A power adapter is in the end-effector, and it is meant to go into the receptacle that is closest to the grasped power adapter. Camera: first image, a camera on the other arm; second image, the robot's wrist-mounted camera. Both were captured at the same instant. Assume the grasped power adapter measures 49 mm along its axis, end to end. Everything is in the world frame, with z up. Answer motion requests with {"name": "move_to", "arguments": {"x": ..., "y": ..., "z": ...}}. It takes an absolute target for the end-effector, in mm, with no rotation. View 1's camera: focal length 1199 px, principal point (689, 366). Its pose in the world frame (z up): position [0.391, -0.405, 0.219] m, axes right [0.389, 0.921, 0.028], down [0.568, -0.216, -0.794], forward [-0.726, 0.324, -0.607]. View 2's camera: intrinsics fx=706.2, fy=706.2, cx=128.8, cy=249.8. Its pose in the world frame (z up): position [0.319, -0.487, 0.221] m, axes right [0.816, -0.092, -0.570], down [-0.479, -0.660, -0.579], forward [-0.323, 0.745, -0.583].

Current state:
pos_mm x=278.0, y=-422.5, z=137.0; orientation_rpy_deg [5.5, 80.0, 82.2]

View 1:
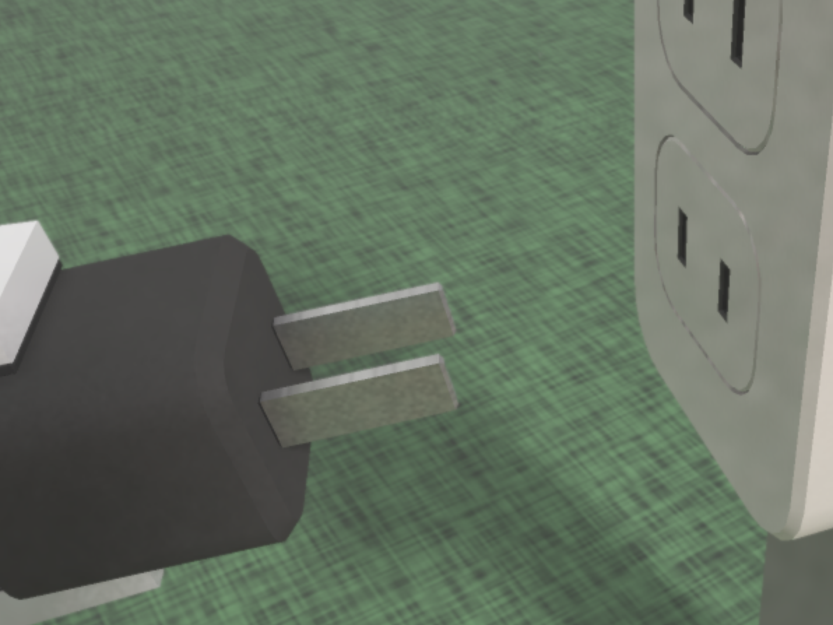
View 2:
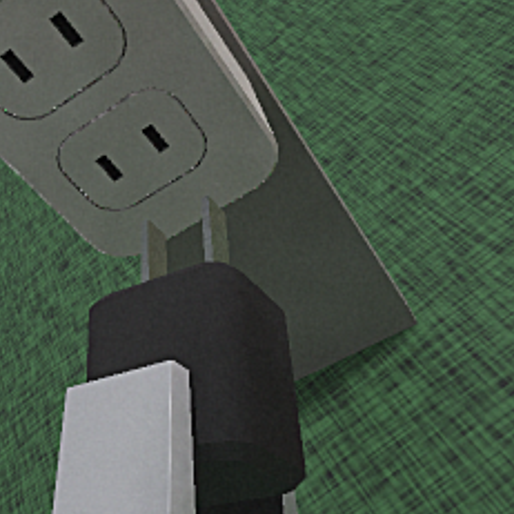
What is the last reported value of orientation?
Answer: [5.5, 80.0, 82.2]
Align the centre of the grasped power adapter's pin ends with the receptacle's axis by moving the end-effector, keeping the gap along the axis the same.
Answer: {"name": "move_to", "arguments": {"x": 268.4, "y": -422.5, "z": 133.9}}
